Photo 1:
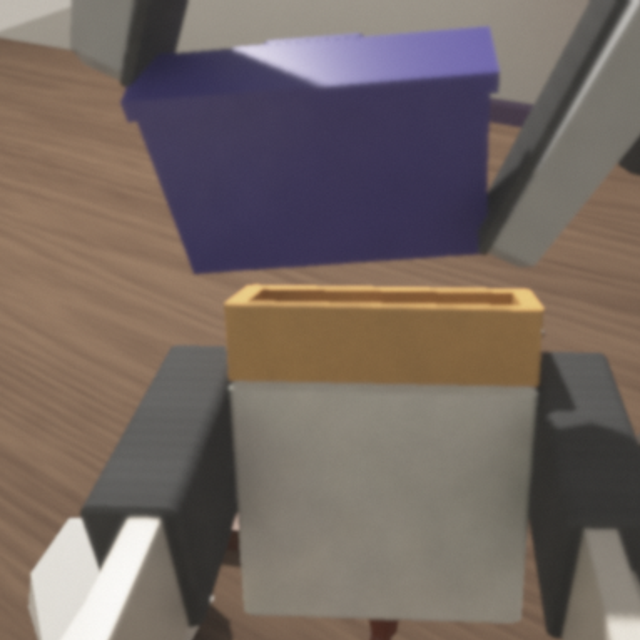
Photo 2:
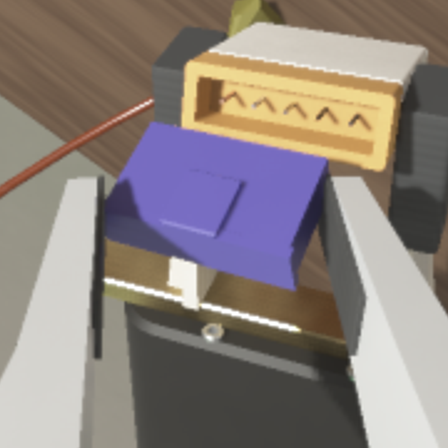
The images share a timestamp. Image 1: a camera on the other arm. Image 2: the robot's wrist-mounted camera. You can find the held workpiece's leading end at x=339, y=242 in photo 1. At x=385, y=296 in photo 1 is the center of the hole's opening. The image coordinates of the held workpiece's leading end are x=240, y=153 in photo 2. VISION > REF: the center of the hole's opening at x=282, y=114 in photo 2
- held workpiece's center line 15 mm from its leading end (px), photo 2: x=207, y=219
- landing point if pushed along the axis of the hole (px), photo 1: x=340, y=305

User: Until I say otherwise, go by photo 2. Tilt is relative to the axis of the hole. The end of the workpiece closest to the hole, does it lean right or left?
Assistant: It leans right.

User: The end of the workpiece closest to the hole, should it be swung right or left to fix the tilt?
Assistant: It should be swung left.
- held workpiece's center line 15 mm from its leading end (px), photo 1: x=320, y=123

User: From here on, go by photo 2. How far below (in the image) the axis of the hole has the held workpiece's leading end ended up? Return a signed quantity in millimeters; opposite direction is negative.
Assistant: +5.7

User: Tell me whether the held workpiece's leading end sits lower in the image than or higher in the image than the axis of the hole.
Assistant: lower

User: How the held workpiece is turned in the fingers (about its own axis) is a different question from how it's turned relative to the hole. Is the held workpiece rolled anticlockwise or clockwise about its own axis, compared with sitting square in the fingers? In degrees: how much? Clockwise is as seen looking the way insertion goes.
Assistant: 14° anticlockwise
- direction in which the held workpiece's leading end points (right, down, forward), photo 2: [0.41, -0.72, 0.57]
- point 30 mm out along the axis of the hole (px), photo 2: x=229, y=165

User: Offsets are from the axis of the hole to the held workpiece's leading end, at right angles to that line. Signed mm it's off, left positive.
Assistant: 5.5 mm

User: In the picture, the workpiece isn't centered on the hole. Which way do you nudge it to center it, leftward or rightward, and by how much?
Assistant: Rightward, 5.5 mm

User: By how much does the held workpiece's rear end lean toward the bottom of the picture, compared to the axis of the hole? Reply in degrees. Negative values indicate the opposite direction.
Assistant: +32
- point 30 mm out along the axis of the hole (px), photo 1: x=386, y=36
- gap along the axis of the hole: 7.5 mm
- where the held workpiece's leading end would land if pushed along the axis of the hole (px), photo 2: x=252, y=141

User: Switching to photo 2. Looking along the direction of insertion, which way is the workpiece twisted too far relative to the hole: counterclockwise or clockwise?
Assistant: counterclockwise

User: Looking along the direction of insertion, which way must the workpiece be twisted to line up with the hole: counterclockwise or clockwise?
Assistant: clockwise

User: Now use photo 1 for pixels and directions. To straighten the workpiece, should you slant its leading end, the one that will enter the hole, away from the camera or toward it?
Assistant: toward

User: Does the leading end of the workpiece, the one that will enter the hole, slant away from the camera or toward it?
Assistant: away
